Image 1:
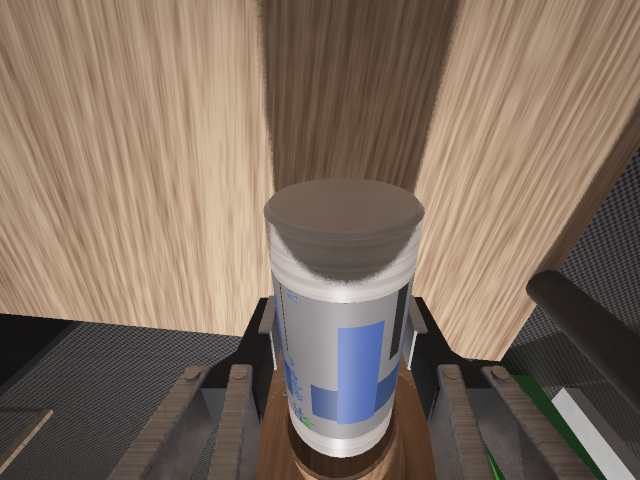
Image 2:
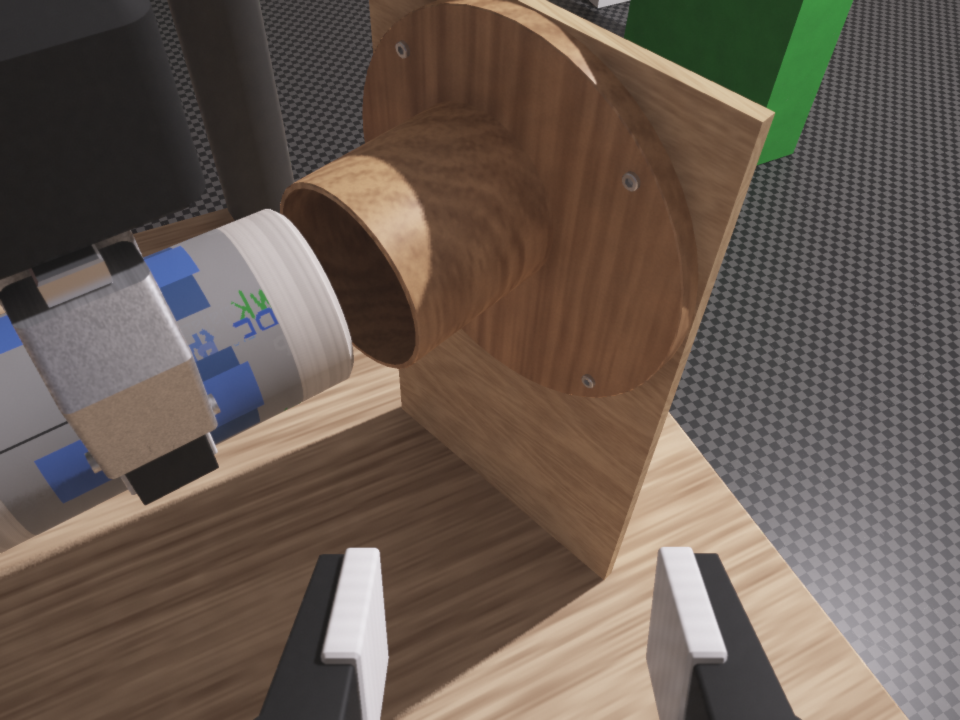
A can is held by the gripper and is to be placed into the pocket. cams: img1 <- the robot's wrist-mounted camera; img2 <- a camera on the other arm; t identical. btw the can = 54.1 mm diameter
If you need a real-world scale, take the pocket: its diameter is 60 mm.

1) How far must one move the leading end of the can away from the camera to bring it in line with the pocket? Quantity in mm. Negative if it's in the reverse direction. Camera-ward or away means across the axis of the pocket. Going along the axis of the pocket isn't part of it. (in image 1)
1.5
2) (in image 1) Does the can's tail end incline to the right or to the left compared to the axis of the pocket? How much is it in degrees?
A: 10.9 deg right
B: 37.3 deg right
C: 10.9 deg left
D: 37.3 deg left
A
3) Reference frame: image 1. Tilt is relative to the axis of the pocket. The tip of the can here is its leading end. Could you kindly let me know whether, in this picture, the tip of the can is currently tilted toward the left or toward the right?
The tip is tilted toward the left.
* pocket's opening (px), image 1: (339, 410)
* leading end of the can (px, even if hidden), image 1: (339, 399)
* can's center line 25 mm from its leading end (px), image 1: (340, 368)
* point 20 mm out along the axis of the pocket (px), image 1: (332, 388)
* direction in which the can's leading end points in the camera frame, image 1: [0.01, 0.89, 0.46]
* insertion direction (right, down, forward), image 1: [0.20, 0.86, 0.46]
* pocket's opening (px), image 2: (346, 280)
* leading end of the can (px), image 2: (311, 294)
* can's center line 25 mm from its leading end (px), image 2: (231, 330)
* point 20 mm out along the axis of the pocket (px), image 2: (293, 315)
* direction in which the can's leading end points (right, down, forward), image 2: [0.82, -0.44, 0.37]
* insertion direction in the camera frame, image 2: [0.69, -0.55, 0.47]
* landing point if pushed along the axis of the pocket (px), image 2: (341, 274)
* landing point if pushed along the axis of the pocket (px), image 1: (343, 411)
